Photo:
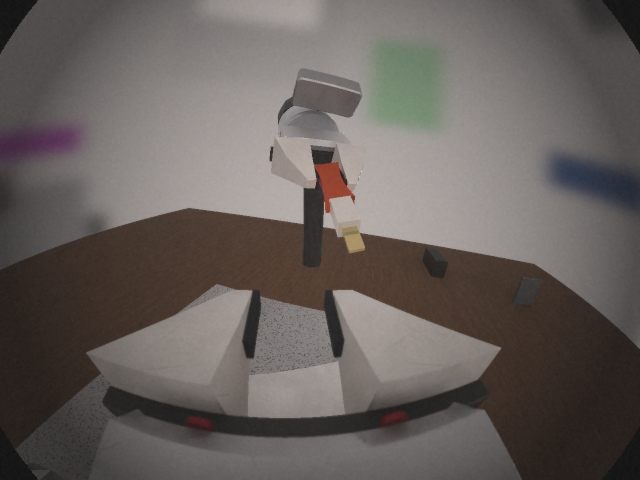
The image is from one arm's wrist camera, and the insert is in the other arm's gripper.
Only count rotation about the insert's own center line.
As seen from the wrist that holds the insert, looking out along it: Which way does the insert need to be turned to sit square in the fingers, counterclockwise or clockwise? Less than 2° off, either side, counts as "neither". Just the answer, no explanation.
Counterclockwise
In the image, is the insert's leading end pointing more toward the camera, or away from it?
Toward
